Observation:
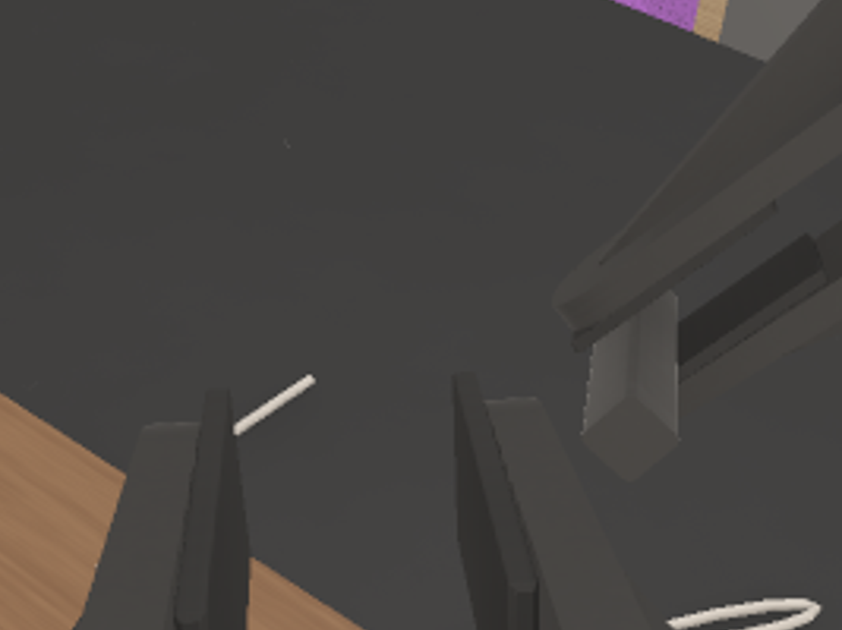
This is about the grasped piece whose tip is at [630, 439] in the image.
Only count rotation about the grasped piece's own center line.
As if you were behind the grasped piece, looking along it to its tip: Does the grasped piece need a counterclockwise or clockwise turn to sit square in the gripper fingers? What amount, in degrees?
Counterclockwise, 7 degrees
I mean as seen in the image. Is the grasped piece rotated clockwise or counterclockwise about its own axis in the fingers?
Counterclockwise
